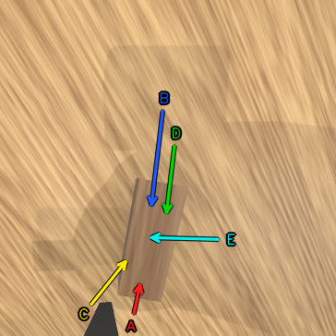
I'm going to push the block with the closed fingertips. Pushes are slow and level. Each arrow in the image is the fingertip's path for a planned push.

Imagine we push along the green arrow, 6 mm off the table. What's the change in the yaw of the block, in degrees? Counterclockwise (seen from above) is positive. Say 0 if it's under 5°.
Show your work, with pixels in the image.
The push goes from (174, 146) to (166, 212).
In the image, it goes mostly down.
The center of mass is at (148, 238).
The push's line passes right of the center of mass.
Pushing down, right of the center of mass, turns it clockwise.
Answer: -6
